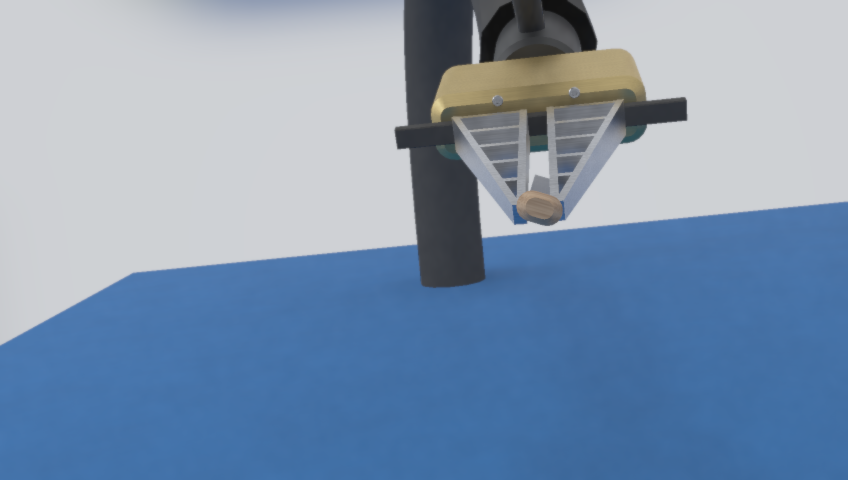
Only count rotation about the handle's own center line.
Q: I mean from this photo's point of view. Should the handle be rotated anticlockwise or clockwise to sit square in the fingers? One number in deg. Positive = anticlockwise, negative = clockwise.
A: +22
